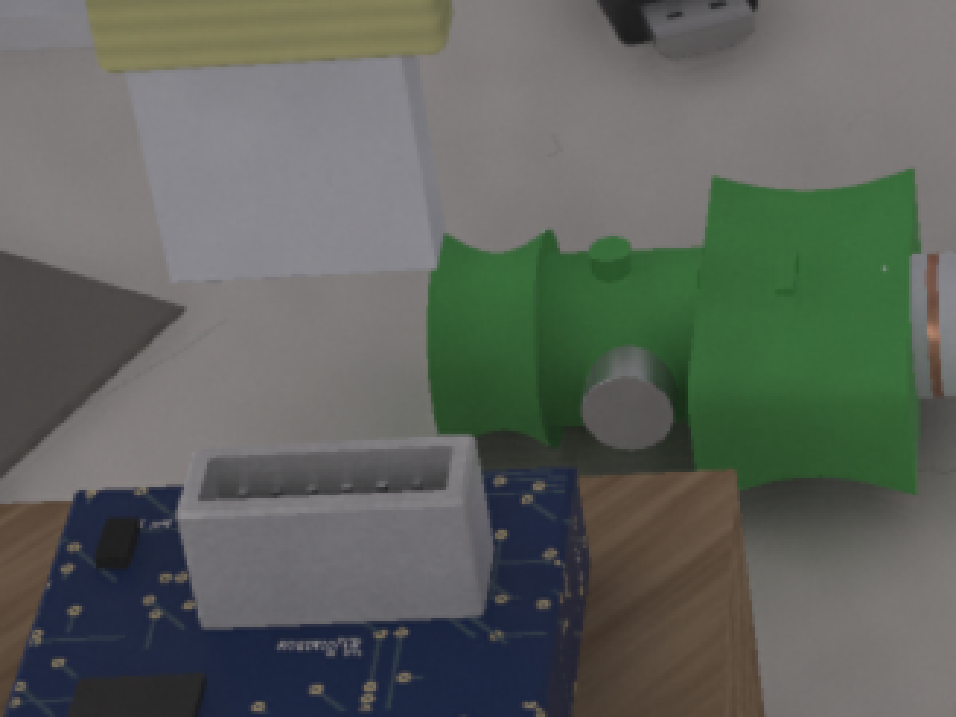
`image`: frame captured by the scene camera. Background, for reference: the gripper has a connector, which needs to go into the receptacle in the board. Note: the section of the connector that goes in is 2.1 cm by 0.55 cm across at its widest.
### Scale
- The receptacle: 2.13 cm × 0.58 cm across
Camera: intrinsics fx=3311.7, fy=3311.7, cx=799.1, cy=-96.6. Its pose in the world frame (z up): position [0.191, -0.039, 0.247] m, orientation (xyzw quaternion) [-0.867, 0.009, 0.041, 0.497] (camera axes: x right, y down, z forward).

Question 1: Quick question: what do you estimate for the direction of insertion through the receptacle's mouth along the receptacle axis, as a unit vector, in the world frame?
[0.00, 0.00, -1.00]
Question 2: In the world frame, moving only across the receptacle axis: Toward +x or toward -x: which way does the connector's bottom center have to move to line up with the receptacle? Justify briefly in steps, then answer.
Move to the right ≈ -2.0 mm, along [0.96, 0.26, 0.00]
Move away from the viewer ≈ 8.6 mm, along [-0.26, 0.96, 0.00]
x: -2.0 × 0.96 + 8.6 × -0.26 = -4.2 mm
Answer: -x
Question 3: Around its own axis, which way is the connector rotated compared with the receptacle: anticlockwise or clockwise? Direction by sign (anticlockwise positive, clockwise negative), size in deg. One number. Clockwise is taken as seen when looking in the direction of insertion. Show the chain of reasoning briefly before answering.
Across its bottom, its midline runs from [178, 264] to [441, 250]
Matched to the receptacle, that would run from [178, 264] to [441, 250]
So it's rolled about 0°
Answer: 0
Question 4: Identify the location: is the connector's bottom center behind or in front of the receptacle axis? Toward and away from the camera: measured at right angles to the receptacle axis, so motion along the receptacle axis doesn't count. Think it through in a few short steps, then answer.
Bottom at [309, 257], receptacle at [326, 473]
Gap along the axis ≈ 28.2 mm
Pushed straight in, it lands at [362, 532]
Its miss has a component of 65.2 px toward the viewer
Scale that way ≈ 7.58 px/mm
Offset = 65.2 / 7.58 = 8.6 mm
Answer: In front
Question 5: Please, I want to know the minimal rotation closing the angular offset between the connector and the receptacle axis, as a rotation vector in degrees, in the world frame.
[0, 0, 0]
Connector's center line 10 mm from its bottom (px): [289, 153]
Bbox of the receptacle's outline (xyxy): [197, 445, 454, 501]
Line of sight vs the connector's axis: 55°
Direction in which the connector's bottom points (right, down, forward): [0.08, 0.86, 0.50]
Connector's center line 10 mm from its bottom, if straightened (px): [289, 153]
